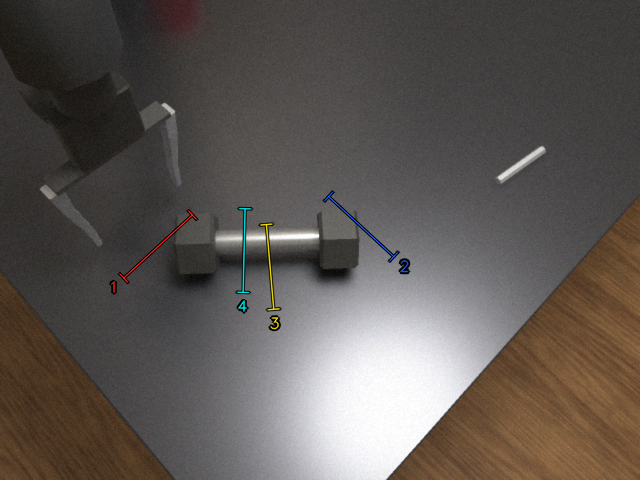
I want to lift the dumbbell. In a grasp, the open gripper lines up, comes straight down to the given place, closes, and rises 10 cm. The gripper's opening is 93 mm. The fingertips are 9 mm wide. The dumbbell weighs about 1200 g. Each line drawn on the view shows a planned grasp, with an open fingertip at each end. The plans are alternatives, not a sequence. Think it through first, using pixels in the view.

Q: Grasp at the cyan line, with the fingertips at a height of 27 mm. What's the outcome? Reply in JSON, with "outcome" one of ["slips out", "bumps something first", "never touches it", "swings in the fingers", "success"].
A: Open fingertips: (245, 208) and (243, 292)
Way in: clear.
The fingers overlap it by 13 mm from their tips.
Width at the pads: 24 mm
Once gripped, the pads press on it head-on.
Weight: about 1200 g
Center of mass: (268, 241), 23 mm horizontally from the middle of where it's gripped
That's more twist than the pads can resist.
Answer: {"outcome": "swings in the fingers"}

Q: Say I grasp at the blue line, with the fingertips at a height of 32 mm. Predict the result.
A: Open fingertips: (328, 196) and (393, 256)
Way in: clear.
The fingers overlap it by 24 mm from their tips.
They meet a corner or a slope.
That's too steep for friction to hold.
Answer: It slips out of the fingers as they lift.
